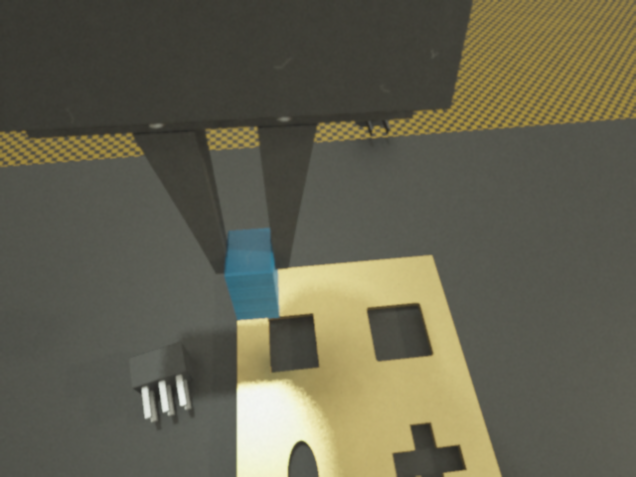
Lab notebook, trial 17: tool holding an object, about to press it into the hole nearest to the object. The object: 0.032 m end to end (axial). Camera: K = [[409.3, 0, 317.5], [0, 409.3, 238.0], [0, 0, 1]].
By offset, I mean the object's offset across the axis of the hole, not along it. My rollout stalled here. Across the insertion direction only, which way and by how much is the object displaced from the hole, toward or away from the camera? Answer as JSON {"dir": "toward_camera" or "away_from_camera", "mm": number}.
{"dir": "away_from_camera", "mm": 6}
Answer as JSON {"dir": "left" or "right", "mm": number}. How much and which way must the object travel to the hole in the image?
{"dir": "right", "mm": 12}
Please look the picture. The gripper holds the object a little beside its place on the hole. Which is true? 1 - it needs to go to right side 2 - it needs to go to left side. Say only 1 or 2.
1
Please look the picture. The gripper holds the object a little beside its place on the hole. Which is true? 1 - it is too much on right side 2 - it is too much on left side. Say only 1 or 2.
2
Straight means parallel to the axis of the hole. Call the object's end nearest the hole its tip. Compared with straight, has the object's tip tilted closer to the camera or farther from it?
Closer to the camera.
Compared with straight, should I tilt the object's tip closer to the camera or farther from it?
Farther from the camera.
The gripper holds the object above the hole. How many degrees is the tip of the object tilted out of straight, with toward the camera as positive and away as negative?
+8°
